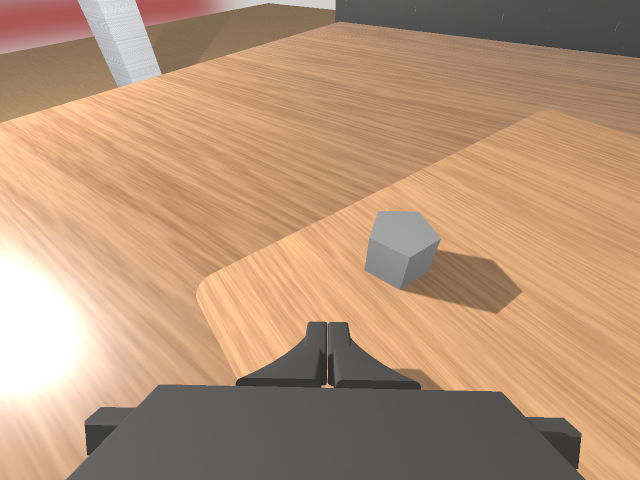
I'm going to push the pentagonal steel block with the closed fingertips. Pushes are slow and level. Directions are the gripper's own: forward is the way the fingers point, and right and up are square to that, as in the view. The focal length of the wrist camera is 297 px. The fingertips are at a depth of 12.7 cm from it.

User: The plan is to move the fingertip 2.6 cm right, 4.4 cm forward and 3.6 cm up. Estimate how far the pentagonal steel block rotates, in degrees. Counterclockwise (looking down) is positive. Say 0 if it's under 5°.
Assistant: -33
